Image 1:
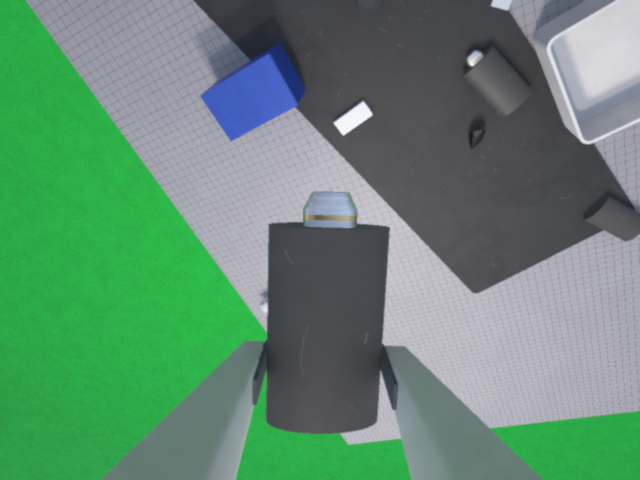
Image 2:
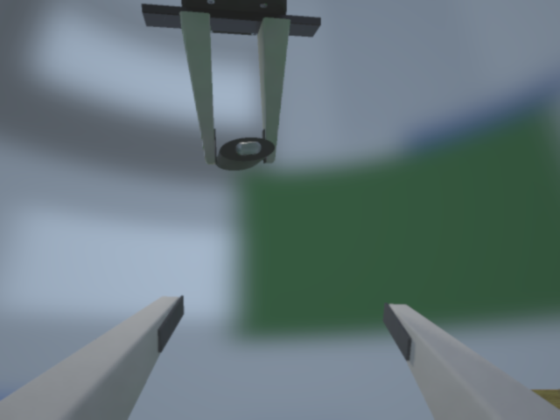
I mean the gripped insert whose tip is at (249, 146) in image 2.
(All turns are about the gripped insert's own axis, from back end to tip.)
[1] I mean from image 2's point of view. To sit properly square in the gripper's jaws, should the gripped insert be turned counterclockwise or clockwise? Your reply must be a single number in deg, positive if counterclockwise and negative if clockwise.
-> -4.3

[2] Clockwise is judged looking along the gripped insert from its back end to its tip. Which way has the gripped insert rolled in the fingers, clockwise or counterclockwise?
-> clockwise

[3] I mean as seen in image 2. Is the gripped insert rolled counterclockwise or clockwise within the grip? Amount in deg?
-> 4.3° counterclockwise

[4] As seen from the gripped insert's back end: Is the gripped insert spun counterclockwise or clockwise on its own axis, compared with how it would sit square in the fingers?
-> clockwise
